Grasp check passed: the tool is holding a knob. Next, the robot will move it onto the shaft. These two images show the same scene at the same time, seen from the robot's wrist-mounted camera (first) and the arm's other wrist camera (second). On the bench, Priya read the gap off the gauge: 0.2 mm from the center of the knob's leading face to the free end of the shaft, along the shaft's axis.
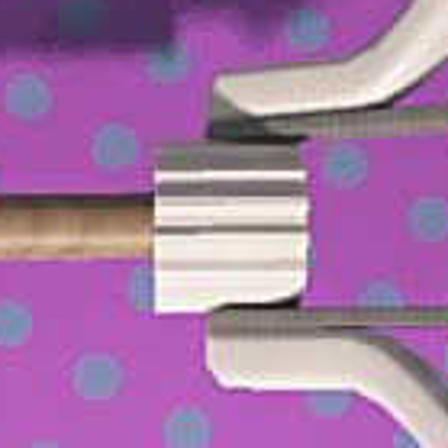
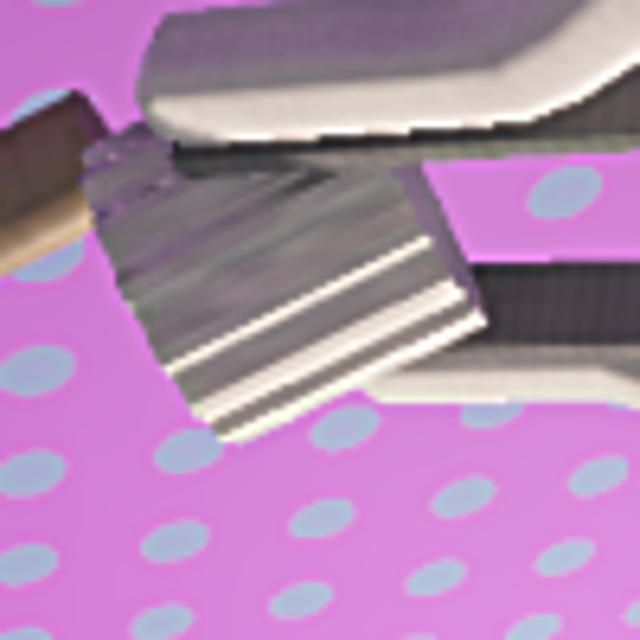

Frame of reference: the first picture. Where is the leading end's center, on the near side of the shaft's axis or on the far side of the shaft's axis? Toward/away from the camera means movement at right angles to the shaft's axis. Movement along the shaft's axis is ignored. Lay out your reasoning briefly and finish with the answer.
The first picture: leading end at (155, 226), shaft at (154, 225)
The second picture: leading end at (163, 295), shaft at (106, 148)
Let g be the gap along the axis, d the offset away from the first picture's camera, and s the offset downward in the first picture
s ≈ 0.1 mm
In the first picture it looks 0.1 mm out along the axis: 1.0 g + 0.01 d = 0.1
In the second picture it looks 9.6 mm across the axis (down is positive): -0.81 d + 0.59 s = 9.6
Solving: g = 0.2 mm, d = -11.8 mm
Answer: Near side
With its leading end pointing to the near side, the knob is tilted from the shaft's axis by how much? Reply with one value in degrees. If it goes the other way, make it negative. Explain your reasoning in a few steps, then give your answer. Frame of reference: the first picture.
If it were straight, the knob would be seen about 89° from end-on
It's seen about 89° from end-on
Its back end leans 89 - 89 = 0°
Answer: 0
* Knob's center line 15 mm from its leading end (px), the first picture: (280, 225)
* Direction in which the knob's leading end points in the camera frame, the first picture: [-1.00, 0.01, 0.01]
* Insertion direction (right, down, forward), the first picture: [-1.00, 0.00, 0.01]
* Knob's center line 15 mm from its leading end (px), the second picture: (380, 185)
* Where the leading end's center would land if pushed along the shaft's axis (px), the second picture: (159, 297)
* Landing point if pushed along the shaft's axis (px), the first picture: (153, 226)
